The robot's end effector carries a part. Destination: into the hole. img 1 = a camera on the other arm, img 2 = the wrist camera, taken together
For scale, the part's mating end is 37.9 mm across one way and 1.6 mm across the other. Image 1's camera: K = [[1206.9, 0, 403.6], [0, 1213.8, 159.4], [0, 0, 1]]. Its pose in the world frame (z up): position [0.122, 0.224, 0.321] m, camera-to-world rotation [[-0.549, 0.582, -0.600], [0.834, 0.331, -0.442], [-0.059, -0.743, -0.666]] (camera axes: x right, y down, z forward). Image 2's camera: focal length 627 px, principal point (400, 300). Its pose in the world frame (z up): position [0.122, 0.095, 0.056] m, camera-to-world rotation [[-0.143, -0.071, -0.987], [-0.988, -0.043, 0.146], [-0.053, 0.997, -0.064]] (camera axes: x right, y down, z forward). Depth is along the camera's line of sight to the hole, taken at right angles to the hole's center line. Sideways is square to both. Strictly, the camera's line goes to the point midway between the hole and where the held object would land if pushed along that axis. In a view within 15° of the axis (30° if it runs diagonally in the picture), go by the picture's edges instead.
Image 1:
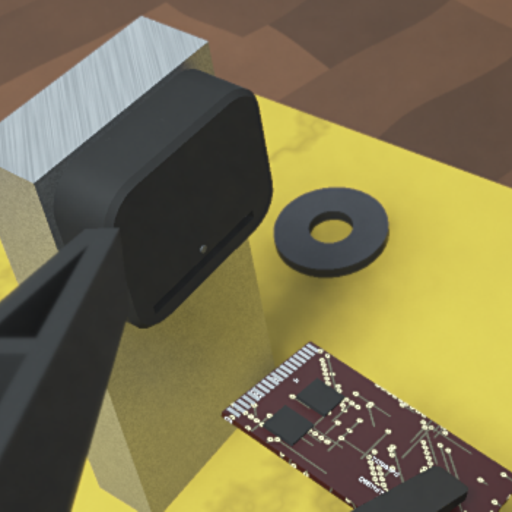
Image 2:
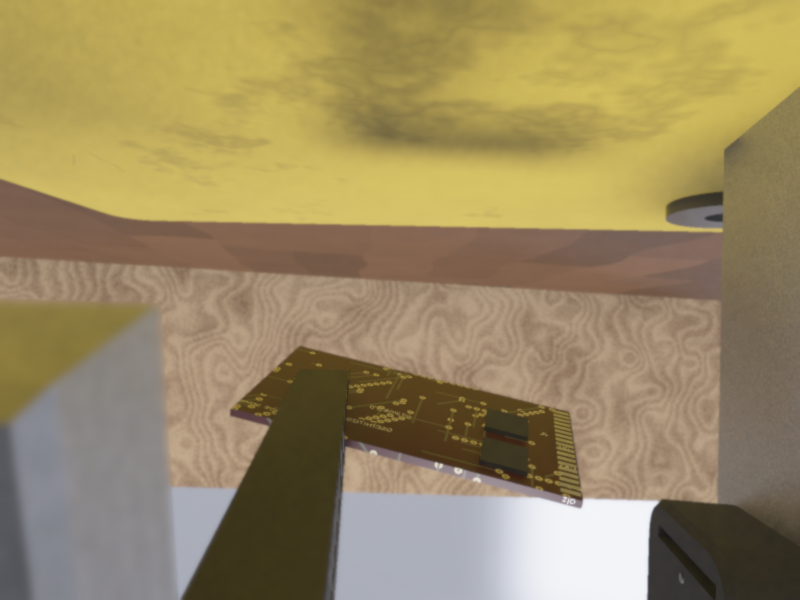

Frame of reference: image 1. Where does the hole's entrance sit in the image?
(205, 260)
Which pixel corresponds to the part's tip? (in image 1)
(267, 376)
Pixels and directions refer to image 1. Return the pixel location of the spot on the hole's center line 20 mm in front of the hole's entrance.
(266, 289)
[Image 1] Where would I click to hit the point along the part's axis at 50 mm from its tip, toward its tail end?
(429, 485)
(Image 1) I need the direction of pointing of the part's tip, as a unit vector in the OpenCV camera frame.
[-0.82, -0.47, 0.33]
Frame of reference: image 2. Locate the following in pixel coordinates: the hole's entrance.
(682, 557)
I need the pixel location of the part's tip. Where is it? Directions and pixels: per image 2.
(575, 453)
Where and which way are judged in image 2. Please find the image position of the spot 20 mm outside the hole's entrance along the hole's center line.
(585, 547)
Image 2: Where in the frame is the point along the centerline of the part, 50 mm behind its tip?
(341, 394)
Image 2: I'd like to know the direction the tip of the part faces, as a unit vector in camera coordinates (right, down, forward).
[0.97, 0.22, -0.14]
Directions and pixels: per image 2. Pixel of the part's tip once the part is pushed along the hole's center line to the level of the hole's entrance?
(699, 463)
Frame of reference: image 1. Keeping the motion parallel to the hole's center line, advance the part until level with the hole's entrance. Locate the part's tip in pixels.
(196, 339)
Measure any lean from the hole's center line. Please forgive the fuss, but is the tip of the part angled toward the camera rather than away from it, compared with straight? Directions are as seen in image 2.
No
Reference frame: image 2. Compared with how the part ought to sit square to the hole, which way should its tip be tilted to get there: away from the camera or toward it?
Toward it
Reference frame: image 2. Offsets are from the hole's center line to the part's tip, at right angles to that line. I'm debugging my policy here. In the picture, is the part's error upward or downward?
Upward
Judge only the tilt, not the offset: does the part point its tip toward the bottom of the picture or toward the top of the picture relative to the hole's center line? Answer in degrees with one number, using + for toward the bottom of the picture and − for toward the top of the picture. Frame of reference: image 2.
10
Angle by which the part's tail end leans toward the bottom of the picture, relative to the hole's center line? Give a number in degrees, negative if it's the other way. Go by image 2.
-10
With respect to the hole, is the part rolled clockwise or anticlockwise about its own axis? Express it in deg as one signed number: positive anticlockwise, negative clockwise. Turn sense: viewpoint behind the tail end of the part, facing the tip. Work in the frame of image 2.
-19
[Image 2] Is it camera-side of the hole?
Yes.
